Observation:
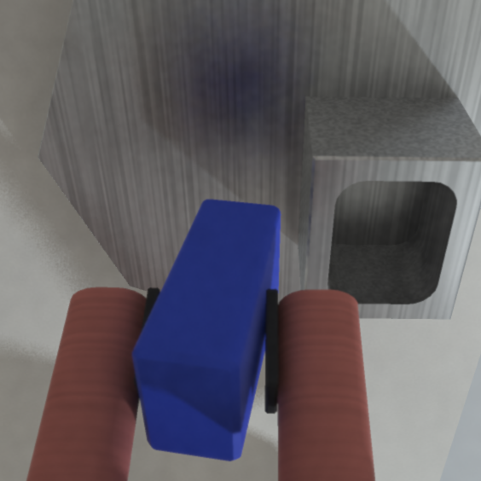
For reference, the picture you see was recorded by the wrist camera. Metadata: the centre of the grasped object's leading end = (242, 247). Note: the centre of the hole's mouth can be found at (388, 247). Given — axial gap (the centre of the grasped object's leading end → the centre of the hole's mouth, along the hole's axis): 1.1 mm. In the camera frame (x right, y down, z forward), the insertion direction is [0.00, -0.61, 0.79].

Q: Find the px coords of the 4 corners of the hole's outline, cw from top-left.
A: (337, 180), (462, 181), (433, 304), (325, 303)

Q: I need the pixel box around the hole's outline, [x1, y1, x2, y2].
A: [325, 180, 462, 304]

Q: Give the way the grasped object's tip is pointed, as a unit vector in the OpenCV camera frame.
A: [0.16, -0.59, 0.79]

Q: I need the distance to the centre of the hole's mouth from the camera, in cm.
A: 10.3 cm

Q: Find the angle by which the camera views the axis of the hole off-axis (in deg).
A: 39°

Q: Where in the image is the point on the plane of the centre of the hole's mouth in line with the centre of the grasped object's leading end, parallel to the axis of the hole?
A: (242, 243)

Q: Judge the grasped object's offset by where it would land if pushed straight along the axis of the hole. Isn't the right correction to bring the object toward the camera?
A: No

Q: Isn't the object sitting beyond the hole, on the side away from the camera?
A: No

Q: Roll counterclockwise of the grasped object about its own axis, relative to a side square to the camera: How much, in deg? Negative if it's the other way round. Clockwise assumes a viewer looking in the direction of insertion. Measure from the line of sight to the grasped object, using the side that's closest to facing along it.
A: 15

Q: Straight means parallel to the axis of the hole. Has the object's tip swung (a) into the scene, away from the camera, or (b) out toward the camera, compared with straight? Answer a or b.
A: a

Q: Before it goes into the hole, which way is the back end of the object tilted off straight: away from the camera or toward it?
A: The back end is tilted 2° toward the camera.
